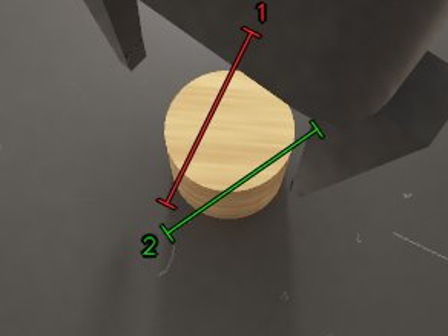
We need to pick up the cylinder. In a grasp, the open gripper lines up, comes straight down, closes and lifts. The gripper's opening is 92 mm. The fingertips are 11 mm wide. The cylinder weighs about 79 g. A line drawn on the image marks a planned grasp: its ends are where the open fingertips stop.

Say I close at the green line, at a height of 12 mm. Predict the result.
It's held firmly, and lifts cleanly.
